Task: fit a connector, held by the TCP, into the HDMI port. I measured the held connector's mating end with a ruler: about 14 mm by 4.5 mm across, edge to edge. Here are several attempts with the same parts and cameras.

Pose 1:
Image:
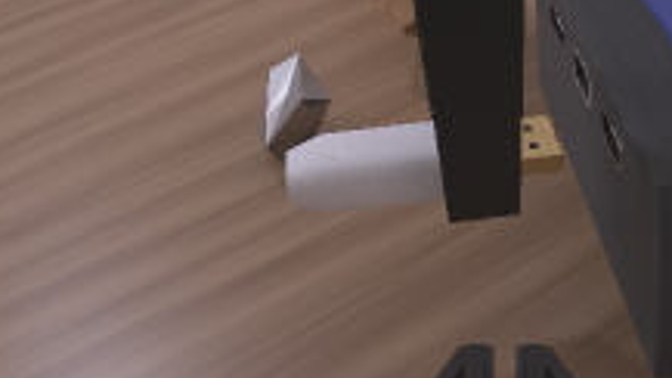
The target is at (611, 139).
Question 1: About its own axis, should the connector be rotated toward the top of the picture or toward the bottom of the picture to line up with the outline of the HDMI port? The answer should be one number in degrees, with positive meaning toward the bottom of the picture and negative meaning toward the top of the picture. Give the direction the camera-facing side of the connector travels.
0
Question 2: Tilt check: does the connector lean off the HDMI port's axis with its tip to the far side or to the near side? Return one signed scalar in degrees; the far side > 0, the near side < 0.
0
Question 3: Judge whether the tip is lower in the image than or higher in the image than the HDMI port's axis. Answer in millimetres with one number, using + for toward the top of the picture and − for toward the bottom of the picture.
0
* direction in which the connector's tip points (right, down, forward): [0.99, -0.12, 0.09]

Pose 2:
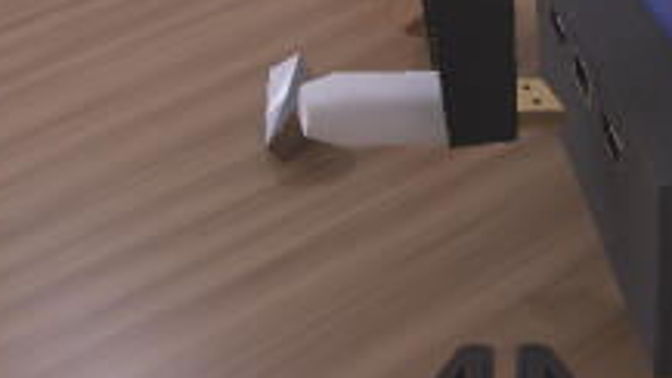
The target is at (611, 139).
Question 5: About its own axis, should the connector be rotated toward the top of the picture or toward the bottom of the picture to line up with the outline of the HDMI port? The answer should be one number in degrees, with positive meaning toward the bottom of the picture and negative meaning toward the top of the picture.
1
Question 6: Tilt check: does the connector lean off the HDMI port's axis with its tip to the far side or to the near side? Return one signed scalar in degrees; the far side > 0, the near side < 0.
12
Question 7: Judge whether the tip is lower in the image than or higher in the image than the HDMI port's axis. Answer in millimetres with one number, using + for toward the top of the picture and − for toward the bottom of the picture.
7
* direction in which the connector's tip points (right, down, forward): [0.95, -0.03, 0.30]

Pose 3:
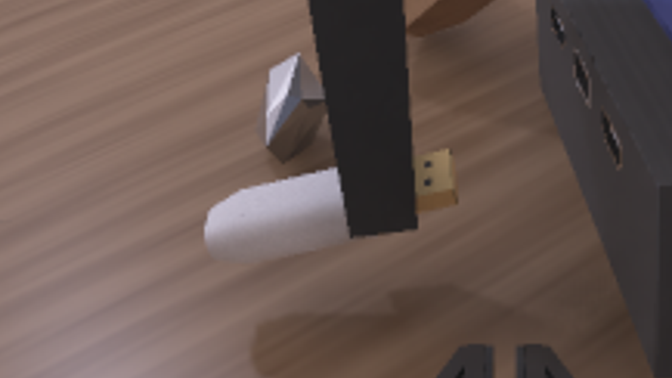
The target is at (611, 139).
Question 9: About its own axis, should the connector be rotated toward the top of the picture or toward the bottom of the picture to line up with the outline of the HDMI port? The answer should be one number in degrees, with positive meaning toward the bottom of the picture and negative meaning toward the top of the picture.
0
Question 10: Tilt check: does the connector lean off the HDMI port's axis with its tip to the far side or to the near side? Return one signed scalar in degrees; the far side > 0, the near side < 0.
-8
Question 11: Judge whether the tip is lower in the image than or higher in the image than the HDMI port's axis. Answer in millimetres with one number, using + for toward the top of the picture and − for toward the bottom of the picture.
-3
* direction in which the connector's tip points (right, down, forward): [0.97, -0.22, -0.04]

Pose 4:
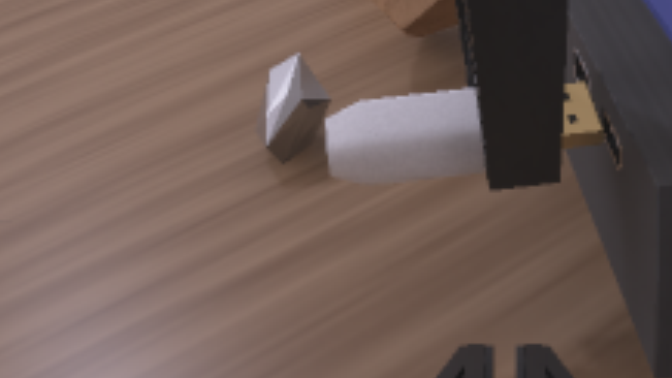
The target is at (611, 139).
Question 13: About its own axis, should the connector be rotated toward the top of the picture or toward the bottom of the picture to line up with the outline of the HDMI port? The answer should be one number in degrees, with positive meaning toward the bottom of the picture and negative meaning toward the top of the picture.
-9
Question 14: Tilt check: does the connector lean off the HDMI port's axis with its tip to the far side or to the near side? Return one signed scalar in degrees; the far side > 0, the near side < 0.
0
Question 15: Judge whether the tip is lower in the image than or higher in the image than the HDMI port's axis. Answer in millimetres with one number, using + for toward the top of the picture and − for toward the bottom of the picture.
4
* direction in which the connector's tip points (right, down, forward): [0.99, -0.12, 0.09]

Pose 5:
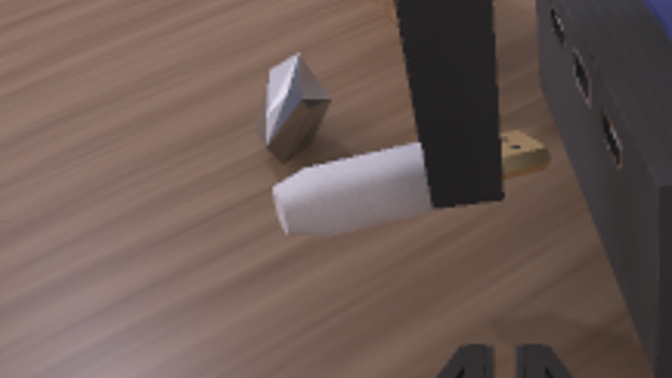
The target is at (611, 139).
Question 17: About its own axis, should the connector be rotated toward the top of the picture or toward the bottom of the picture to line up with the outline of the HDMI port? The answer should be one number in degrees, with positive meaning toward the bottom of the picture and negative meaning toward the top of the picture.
13
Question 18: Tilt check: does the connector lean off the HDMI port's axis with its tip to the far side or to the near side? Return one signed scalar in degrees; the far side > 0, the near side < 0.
12
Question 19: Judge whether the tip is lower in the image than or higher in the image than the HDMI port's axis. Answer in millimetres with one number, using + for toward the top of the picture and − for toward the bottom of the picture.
0
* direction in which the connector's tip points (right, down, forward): [0.93, -0.22, 0.29]

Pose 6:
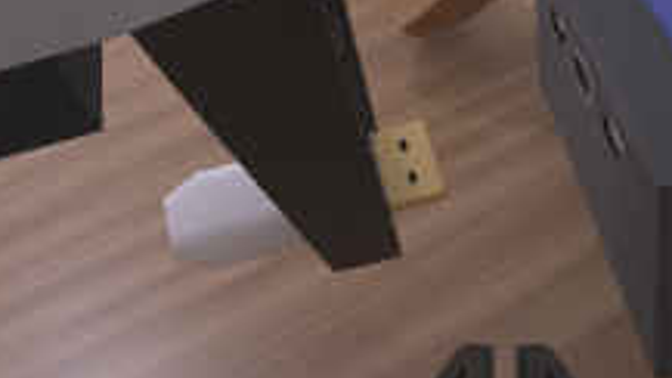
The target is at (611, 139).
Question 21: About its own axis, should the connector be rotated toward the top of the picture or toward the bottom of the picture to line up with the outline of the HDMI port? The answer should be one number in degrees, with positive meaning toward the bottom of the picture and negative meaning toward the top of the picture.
-29
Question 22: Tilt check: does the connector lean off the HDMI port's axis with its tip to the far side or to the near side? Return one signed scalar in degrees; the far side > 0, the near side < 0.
2
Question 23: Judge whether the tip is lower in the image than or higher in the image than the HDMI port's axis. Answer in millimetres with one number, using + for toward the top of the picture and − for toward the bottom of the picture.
0
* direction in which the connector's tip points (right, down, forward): [0.96, -0.25, 0.11]

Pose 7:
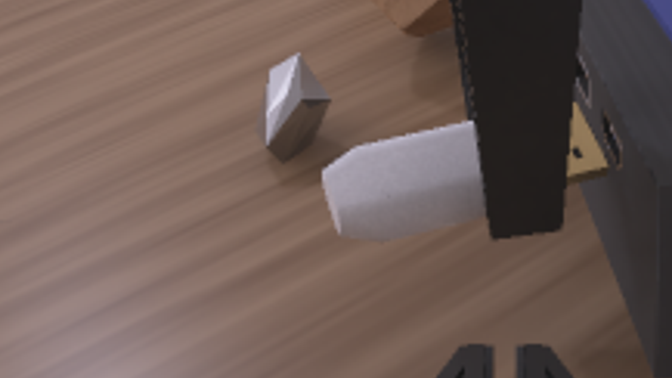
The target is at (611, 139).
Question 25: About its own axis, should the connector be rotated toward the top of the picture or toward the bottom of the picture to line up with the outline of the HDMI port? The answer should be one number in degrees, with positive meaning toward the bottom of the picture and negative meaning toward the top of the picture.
-24
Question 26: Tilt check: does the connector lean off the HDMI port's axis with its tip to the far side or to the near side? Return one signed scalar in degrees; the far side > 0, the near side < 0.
11
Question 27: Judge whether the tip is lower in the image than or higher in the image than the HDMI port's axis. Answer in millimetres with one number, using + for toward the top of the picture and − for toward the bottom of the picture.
0
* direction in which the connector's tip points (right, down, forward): [0.94, -0.22, 0.27]

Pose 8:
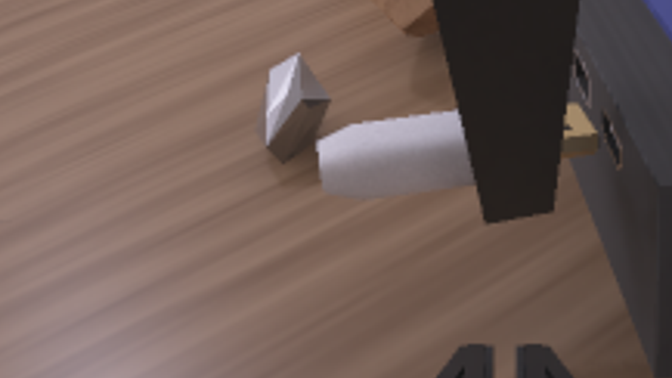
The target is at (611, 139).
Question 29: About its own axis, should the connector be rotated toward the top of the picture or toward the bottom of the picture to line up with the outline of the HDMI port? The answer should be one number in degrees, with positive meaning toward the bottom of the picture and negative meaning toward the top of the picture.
6
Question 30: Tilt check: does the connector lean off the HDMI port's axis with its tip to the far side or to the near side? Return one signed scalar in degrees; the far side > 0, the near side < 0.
2
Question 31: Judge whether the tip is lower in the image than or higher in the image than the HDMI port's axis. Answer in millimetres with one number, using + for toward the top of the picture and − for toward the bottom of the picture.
2
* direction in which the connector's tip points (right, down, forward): [0.98, -0.14, 0.12]
